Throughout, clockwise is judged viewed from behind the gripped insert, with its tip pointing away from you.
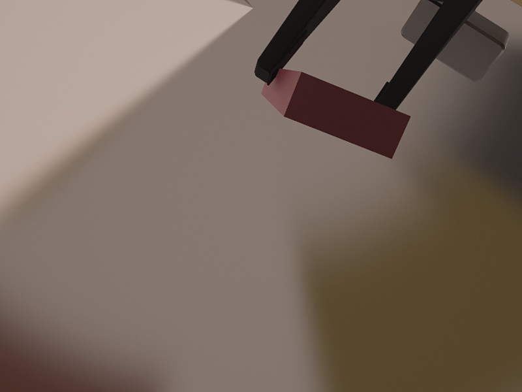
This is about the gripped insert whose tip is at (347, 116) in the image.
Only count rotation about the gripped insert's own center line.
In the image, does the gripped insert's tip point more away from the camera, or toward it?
Toward
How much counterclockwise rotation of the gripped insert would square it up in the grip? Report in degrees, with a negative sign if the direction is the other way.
11
